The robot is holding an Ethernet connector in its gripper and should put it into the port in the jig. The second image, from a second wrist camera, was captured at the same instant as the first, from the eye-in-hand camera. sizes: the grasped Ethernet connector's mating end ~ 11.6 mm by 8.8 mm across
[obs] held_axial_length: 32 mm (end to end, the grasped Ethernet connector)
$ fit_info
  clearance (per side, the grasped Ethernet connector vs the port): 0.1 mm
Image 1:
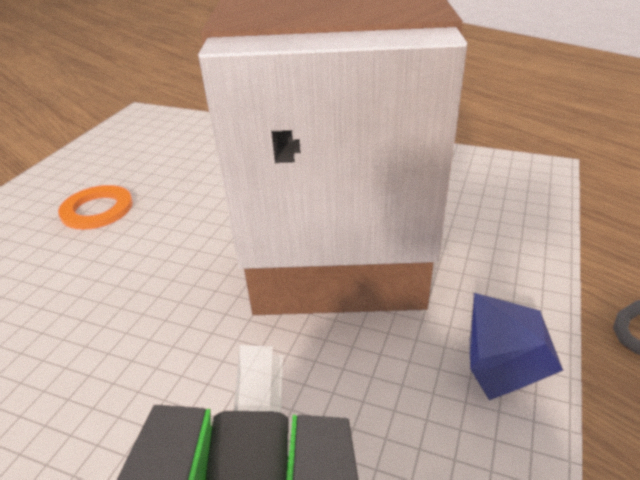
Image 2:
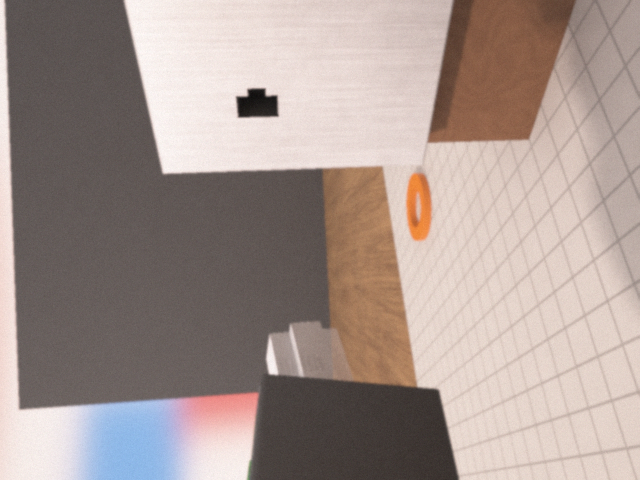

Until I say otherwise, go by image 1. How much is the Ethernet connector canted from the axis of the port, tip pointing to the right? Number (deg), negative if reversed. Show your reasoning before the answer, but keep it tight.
Tip at (256, 360)
20 mm back along its center line: (249, 455)
If it were straight, that would be at (245, 448)
The difference has a component of 5.1 px to the right
At about 5.52 px/mm, that's 5.1 / 5.52 = 0.9 mm
Its back end leans asin(0.9 / 20) = 3° that way, so its tip points to the left
So: -3
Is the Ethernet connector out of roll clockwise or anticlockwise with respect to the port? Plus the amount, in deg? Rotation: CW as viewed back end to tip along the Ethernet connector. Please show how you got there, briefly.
Across its tip, its midline runs from (235, 360) to (277, 361)
Matched to the port, that would run from (235, 361) to (277, 359)
So it's rolled about 8° clockwise
So: 8° clockwise
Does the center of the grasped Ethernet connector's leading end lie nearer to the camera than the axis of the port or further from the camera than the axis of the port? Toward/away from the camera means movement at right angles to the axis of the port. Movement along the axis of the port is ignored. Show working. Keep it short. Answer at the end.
Image 1: tip at (256, 360), port at (283, 147)
Image 2: tip at (301, 342), port at (257, 106)
Let g be the gap along the axis, d the offset away from image 1's camera, and s the offset to the right in image 1
s ≈ -0.2 mm
In image 1 it looks 44.6 mm out along the axis: 0.47 g + 0.88 d = 44.6
In image 2 it looks 7.1 mm across the axis (right is positive): 0.99 d + 0.14 s = 7.1
Solving: g = 81.4 mm, d = 7.2 mm
So: Further
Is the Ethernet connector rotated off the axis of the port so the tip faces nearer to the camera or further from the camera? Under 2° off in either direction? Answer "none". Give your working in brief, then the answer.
If it were straight, the Ethernet connector would be seen about 51° from end-on
It's seen about 59° from end-on
Its back end leans 59 - 51 = 8° further from the camera, so its tip points nearer to the camera
So: Nearer
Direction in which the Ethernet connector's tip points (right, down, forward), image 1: [-0.03, -0.73, 0.69]
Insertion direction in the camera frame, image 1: [-0.01, -0.62, 0.78]
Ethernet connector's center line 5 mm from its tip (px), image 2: (307, 366)
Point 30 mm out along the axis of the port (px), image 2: (258, 166)
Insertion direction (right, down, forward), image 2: [-0.10, -0.68, 0.73]
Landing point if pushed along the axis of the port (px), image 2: (282, 111)
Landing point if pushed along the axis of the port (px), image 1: (280, 166)
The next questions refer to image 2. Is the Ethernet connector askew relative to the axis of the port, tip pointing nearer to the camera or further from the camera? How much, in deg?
1° further
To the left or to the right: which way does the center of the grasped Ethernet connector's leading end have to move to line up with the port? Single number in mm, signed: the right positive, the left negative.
-7.1
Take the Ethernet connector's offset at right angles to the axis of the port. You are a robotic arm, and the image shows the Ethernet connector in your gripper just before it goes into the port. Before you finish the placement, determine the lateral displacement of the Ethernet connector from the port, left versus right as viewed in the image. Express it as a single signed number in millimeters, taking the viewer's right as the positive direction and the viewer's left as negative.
+7.1 mm
